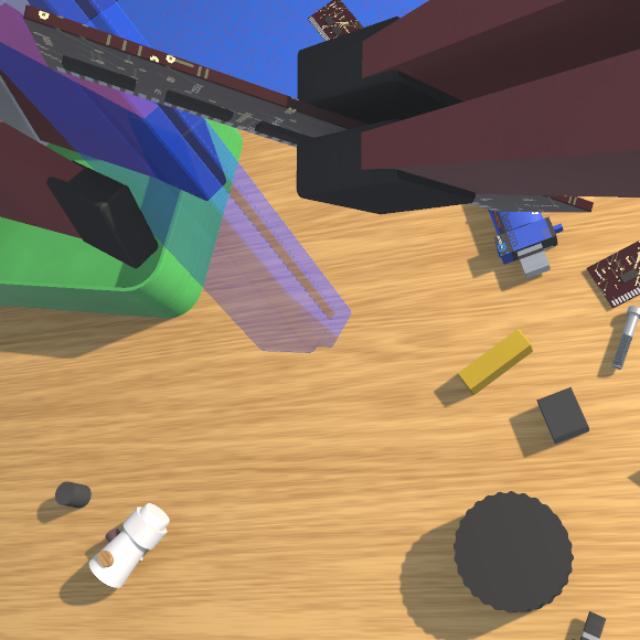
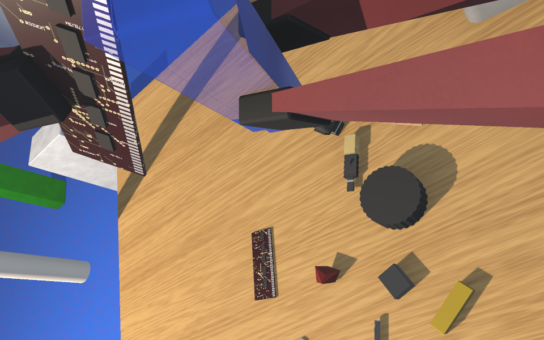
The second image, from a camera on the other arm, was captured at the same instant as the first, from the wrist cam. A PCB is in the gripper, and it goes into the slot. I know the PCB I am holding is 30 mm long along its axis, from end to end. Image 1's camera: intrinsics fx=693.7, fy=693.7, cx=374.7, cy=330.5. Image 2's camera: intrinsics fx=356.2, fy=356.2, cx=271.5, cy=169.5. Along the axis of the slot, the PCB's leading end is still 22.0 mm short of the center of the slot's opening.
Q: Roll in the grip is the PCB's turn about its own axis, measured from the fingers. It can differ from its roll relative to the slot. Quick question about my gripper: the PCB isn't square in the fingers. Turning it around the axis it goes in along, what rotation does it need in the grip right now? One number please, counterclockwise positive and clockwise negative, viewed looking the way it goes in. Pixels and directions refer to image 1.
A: 11.7°
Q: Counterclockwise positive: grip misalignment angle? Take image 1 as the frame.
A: -11.7°
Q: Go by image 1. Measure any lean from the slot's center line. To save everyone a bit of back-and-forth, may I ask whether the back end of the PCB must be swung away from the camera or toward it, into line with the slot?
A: Away
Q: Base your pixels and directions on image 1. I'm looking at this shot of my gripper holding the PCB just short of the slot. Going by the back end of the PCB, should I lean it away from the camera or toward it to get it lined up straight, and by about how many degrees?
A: Away from the camera, 31.6°
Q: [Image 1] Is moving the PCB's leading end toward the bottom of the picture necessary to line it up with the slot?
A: yes
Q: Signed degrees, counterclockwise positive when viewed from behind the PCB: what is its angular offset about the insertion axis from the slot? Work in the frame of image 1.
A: +30.5
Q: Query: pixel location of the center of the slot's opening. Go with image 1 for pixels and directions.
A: (225, 180)
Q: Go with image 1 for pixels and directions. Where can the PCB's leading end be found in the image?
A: (301, 144)
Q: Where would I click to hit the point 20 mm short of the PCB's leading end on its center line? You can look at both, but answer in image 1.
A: (333, 132)
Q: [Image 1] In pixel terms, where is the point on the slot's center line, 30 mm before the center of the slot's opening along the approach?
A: (337, 158)
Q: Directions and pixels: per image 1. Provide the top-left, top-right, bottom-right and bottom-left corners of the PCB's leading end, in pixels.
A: (63, 62), (490, 201), (487, 209), (61, 72)
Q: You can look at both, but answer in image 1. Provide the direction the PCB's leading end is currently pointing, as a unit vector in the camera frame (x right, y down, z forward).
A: [-0.34, -0.16, 0.93]
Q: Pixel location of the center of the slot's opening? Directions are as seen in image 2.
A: (202, 87)
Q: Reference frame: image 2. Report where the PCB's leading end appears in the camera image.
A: (132, 106)
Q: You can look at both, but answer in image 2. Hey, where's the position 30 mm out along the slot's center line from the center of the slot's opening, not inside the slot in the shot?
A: (115, 107)
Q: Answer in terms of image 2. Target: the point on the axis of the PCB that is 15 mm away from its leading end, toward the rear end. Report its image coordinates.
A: (84, 90)
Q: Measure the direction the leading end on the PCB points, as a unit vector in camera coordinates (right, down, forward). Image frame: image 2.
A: [0.94, 0.33, 0.02]
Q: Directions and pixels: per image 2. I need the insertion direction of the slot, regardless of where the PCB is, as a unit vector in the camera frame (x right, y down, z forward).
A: [0.96, -0.15, -0.25]
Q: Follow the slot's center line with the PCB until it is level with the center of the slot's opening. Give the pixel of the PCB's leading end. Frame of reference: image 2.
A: (198, 92)
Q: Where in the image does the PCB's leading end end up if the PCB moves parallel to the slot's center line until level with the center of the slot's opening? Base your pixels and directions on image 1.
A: (222, 162)
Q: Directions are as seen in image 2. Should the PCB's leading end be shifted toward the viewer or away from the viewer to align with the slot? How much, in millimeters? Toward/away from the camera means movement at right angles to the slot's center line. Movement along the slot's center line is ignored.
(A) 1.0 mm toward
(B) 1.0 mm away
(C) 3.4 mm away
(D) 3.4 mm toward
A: C
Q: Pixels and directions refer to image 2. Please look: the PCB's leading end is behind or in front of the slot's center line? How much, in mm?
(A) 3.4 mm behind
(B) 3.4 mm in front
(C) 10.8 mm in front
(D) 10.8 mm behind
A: B
